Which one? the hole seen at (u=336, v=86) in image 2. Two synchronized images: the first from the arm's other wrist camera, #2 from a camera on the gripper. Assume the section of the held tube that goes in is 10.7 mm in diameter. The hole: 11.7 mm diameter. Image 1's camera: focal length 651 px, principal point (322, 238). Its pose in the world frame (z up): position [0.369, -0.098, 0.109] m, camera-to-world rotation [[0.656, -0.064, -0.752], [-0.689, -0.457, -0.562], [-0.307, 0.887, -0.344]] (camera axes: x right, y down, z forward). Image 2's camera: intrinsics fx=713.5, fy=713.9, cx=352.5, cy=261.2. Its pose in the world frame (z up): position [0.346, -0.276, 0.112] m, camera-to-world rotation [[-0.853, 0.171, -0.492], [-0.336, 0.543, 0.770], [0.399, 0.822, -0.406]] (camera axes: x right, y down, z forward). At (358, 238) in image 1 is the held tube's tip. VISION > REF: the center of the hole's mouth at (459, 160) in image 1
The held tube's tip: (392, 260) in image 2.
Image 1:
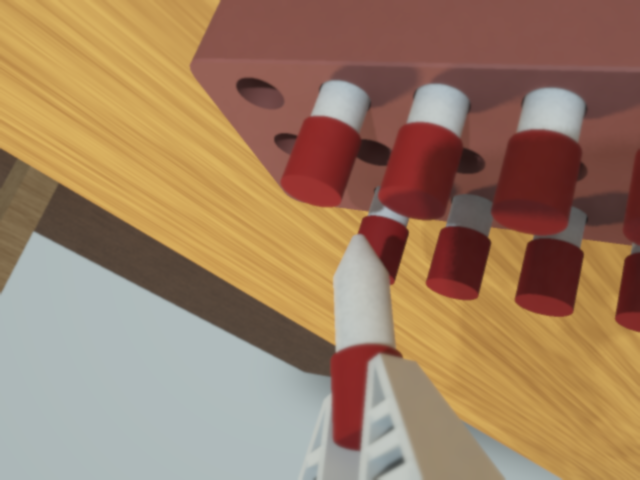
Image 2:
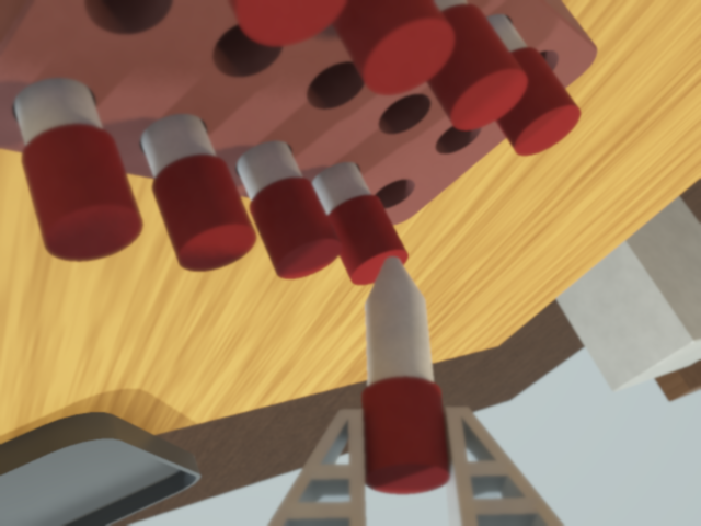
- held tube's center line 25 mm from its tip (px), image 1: (365, 349)
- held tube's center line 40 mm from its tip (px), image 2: (406, 472)
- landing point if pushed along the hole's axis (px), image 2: (333, 145)
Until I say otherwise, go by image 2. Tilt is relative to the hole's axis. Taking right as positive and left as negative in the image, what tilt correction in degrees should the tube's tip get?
-18°
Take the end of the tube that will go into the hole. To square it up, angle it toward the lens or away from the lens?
Toward the lens
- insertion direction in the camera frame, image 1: [0.31, -0.89, 0.34]
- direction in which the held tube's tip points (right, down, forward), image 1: [-0.02, -0.80, 0.60]
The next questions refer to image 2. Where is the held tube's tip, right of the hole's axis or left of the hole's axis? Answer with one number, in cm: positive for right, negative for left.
-0.58
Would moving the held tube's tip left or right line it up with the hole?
right
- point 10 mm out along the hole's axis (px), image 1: (448, 198)
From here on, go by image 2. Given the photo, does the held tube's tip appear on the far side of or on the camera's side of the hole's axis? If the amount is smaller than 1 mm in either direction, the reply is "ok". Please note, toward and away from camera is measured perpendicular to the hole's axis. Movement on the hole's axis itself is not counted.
far side
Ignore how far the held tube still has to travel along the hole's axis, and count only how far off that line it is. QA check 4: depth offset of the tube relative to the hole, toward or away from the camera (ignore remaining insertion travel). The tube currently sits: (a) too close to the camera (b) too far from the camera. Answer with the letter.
b
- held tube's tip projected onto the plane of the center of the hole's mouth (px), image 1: (395, 123)
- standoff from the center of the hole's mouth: 2.80 cm
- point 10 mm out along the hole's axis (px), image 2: (359, 128)
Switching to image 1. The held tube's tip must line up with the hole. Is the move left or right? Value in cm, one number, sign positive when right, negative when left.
1.57
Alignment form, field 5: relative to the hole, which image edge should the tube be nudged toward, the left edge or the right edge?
Right edge
